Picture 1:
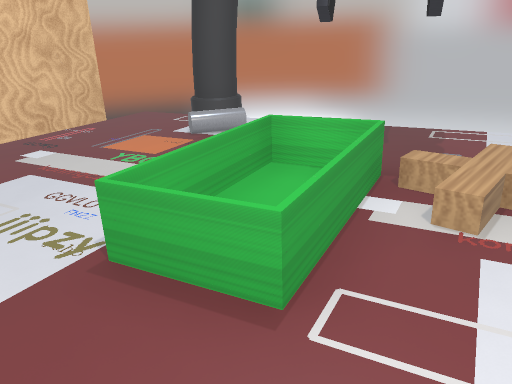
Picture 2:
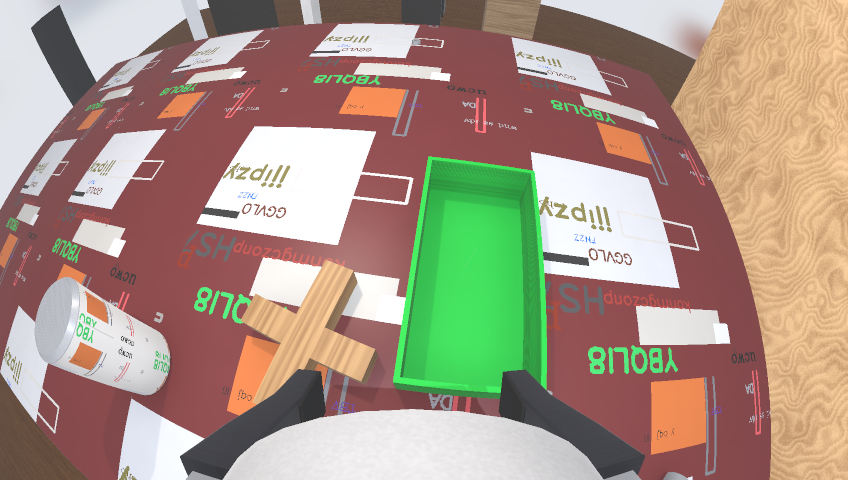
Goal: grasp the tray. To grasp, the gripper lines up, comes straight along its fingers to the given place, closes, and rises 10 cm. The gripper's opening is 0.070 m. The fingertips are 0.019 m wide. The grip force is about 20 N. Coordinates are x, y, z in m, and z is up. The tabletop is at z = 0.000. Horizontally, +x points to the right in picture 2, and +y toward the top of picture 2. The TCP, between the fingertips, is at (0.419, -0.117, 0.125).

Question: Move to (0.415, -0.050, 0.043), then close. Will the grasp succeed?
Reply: Yes.

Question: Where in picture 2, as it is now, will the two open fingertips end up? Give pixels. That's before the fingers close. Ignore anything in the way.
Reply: (357, 306) and (458, 307)

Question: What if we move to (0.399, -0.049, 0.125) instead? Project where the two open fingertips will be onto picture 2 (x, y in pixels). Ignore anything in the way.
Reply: (301, 244) and (447, 245)
